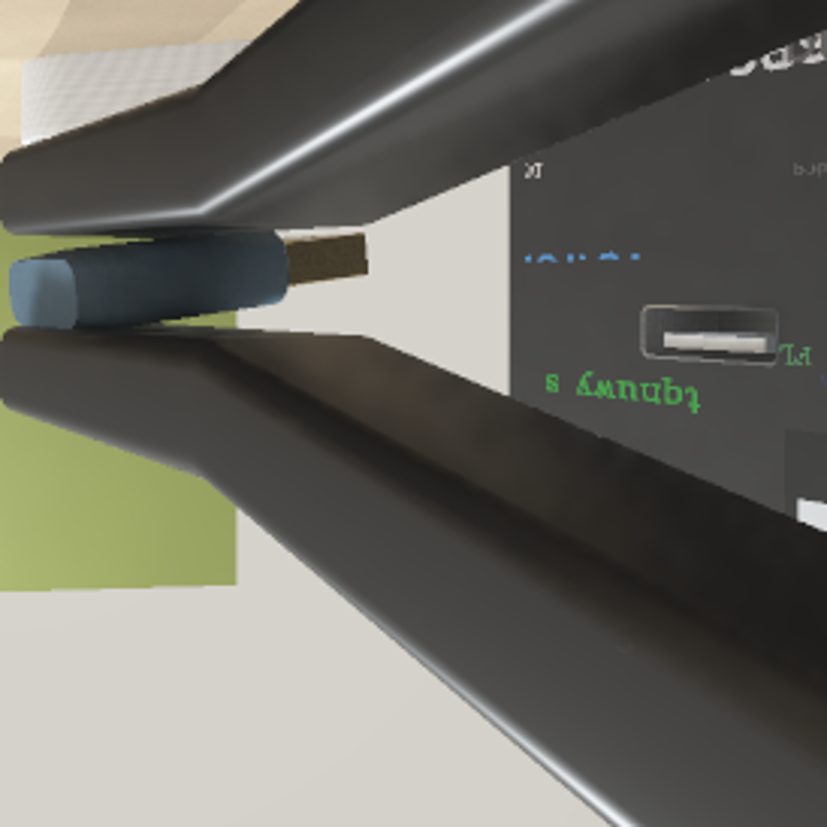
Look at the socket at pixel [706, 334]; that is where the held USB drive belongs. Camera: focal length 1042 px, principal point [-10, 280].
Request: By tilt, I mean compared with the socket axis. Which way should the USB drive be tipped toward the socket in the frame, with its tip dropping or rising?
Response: dropping

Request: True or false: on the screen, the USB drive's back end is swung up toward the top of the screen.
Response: False

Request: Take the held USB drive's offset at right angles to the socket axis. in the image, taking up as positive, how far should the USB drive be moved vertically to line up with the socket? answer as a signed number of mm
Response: -8.5 mm

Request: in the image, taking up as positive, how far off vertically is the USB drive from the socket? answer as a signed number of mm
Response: +8.5 mm

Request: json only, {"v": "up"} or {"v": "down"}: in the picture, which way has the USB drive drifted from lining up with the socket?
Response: {"v": "up"}

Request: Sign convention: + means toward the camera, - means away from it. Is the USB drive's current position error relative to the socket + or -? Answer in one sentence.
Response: The error is -.

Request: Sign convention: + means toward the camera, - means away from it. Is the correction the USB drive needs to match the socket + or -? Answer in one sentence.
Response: The correction is +.
